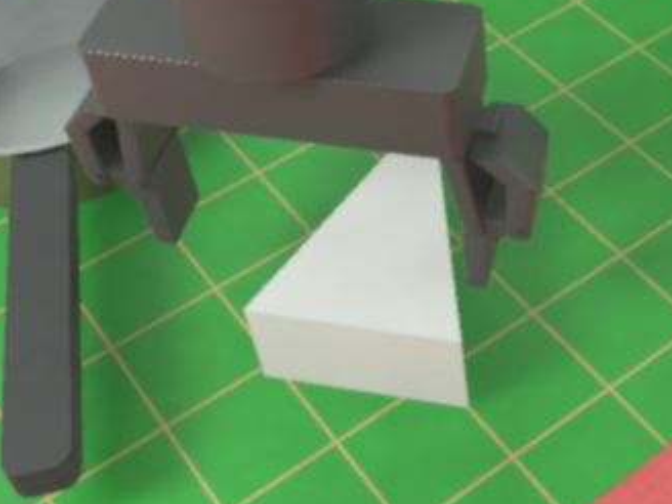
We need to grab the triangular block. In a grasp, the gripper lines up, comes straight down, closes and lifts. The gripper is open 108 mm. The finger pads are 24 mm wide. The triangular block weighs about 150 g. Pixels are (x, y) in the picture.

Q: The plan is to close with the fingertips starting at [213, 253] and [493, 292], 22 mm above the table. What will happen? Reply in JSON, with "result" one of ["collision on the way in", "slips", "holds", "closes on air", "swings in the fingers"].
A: {"result": "holds"}
